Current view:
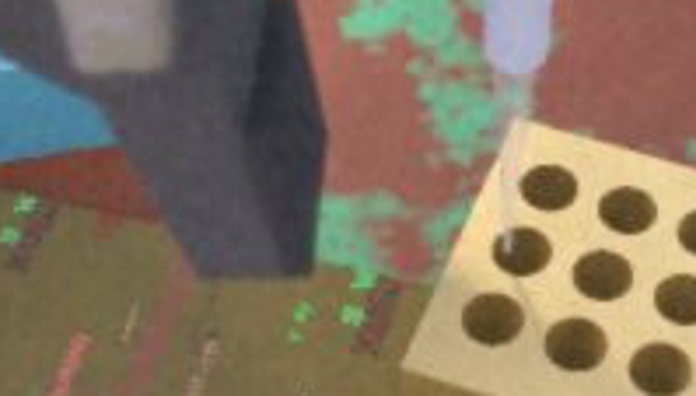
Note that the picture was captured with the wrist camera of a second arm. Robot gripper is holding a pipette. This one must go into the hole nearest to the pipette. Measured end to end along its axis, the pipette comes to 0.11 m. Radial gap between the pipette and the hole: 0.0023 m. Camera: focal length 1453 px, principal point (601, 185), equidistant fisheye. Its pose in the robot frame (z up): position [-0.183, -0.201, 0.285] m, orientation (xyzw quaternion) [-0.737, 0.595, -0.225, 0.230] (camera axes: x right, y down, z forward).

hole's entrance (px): (521, 251)
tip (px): (507, 250)
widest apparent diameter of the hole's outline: 62 px
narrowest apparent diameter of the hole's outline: 51 px
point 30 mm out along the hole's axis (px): (524, 143)
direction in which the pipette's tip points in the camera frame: [-0.08, 0.59, 0.80]
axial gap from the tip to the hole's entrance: 3 mm
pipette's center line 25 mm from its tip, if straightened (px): (508, 160)
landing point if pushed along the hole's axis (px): (507, 261)
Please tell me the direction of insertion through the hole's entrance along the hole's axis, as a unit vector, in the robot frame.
[0.00, 0.00, -1.00]
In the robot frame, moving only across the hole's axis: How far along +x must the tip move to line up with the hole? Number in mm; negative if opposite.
3
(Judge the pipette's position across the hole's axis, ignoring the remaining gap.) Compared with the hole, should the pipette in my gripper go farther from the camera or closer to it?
It should go farther from the camera.
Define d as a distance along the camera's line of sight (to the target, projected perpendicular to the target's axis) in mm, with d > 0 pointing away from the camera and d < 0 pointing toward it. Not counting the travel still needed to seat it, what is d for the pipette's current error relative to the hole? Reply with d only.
-2
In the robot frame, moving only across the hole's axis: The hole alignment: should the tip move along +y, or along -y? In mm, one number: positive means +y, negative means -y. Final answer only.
-2
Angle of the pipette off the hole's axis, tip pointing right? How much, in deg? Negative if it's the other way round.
-1
